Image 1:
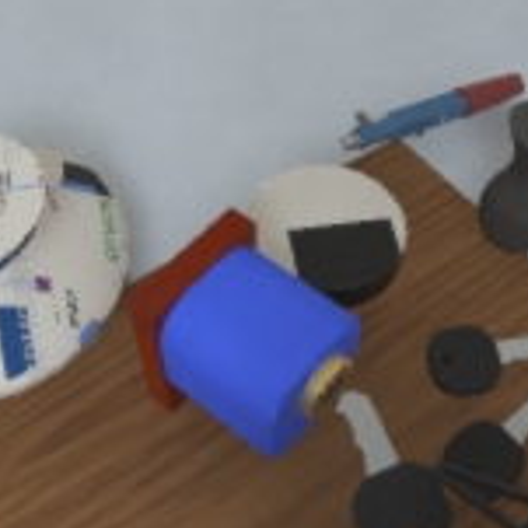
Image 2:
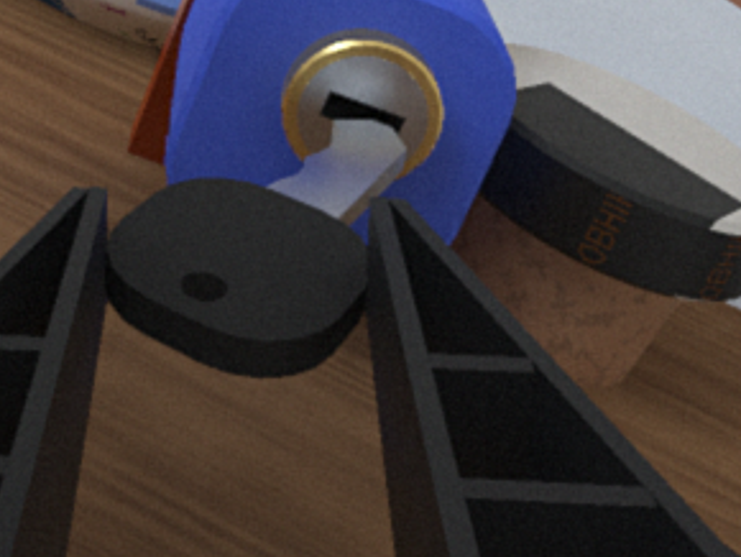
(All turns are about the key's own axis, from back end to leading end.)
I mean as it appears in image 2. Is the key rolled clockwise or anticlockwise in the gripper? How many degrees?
Clockwise, 7°
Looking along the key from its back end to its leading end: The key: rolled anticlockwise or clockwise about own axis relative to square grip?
Clockwise
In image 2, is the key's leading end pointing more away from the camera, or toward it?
Away
